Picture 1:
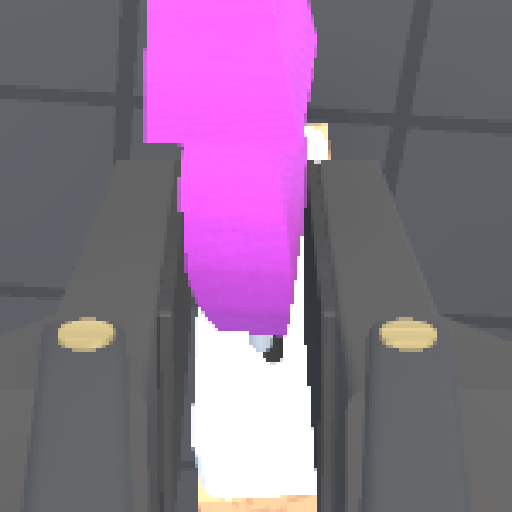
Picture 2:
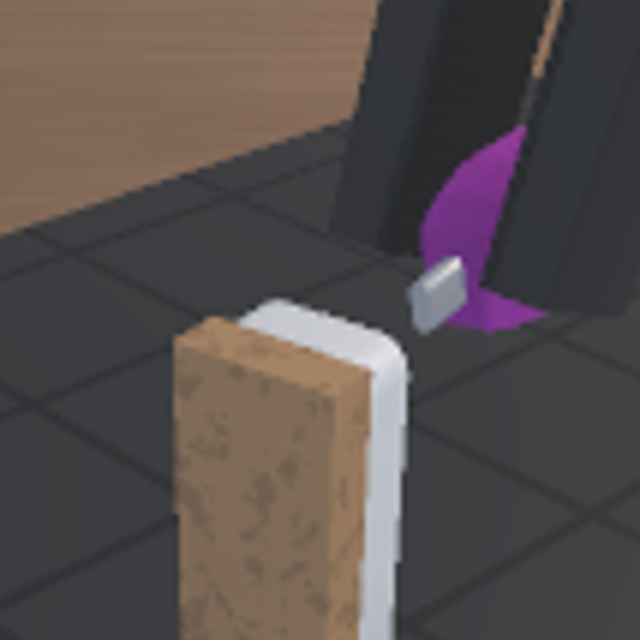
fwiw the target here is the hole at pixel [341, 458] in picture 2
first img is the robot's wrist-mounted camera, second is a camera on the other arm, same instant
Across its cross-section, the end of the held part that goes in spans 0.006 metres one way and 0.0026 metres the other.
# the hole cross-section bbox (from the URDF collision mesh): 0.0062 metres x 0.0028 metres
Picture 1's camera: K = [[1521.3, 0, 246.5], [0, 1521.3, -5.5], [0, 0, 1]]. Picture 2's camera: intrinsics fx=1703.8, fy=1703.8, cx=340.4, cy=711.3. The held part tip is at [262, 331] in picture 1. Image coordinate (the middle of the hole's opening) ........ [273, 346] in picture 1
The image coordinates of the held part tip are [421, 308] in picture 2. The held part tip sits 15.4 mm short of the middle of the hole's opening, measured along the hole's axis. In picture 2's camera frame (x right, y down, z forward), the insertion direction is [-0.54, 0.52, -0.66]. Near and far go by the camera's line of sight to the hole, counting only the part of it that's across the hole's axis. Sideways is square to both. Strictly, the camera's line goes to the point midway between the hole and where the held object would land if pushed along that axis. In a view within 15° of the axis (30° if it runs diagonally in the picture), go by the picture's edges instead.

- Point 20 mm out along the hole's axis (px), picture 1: [257, 235]
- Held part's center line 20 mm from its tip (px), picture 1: [249, 220]
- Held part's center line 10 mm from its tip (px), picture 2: [468, 269]
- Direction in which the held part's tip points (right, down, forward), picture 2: [-0.57, 0.58, -0.59]
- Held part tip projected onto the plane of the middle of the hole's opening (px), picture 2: [345, 361]
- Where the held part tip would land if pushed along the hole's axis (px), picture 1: [275, 417]

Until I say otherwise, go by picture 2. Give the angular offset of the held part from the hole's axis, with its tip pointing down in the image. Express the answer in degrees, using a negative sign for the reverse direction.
3

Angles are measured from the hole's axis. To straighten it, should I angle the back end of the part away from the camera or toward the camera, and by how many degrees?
Away from the camera, 5 degrees

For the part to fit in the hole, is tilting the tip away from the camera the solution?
No

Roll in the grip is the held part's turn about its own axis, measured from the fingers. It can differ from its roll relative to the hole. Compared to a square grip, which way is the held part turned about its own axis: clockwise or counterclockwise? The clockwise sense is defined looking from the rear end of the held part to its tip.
Clockwise

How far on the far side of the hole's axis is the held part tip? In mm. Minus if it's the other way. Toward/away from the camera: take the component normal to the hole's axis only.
-8.5

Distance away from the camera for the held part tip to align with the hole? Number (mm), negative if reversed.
8.5

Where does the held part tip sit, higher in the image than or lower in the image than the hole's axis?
Higher

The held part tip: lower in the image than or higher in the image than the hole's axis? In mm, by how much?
8.0 mm higher

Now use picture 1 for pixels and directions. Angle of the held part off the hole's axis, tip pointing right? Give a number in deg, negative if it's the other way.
-1
